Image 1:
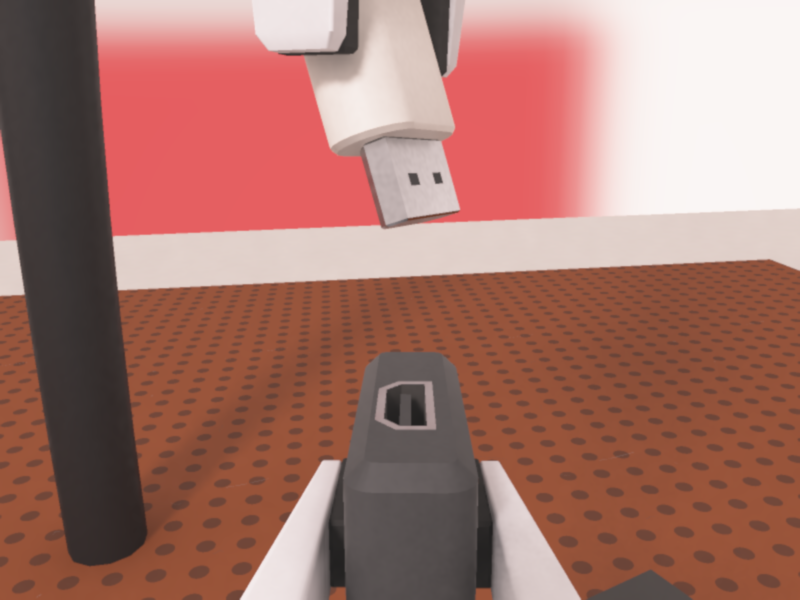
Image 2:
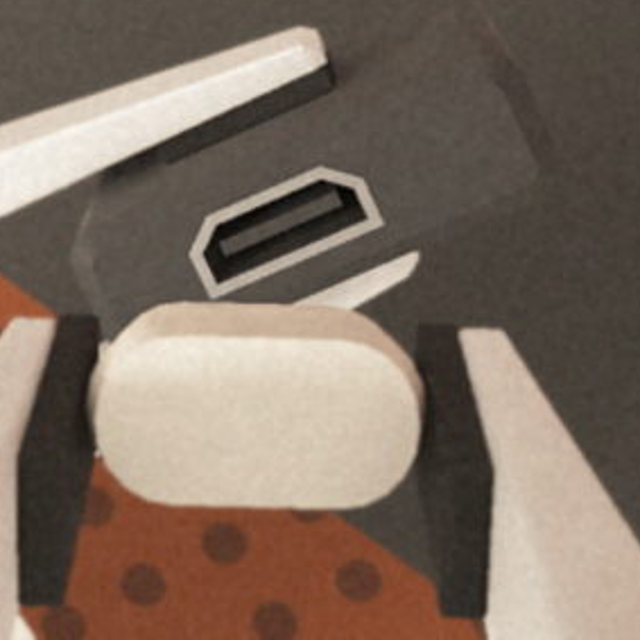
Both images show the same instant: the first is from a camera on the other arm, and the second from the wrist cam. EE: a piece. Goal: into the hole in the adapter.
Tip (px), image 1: (419, 221)
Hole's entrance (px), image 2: (280, 226)
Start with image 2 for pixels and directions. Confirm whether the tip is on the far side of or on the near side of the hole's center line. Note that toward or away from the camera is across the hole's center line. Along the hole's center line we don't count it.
Far side
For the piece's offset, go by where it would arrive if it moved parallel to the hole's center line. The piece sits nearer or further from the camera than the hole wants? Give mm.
Further, 2.6 mm.
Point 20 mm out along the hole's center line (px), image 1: (405, 242)
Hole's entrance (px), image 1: (405, 403)
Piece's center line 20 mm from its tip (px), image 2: (255, 397)
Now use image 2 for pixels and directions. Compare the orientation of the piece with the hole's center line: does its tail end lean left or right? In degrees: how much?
Right, 1 degree
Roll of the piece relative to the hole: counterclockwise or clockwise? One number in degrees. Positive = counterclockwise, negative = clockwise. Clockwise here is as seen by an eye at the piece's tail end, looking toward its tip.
-26
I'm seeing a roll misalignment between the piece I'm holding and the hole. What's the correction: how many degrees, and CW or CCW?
26° CCW
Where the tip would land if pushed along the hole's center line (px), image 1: (418, 411)
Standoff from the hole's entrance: 22.7 mm
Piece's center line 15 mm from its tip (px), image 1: (382, 91)
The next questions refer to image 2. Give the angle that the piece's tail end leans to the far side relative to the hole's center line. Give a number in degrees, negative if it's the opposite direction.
-18
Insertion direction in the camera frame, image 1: [0.00, 0.98, 0.21]
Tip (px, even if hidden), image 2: (253, 364)
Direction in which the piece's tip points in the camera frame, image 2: [0.00, 0.15, 0.99]
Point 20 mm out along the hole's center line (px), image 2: (277, 316)
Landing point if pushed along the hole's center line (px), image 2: (260, 255)
